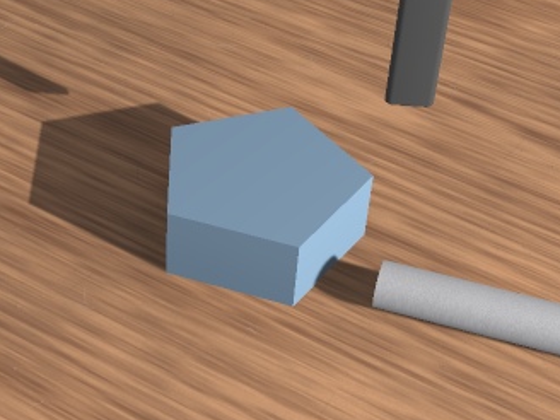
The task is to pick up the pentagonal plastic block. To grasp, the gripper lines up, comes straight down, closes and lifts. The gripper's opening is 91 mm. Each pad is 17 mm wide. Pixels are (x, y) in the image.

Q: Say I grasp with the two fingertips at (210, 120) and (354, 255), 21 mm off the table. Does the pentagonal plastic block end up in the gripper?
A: Yes
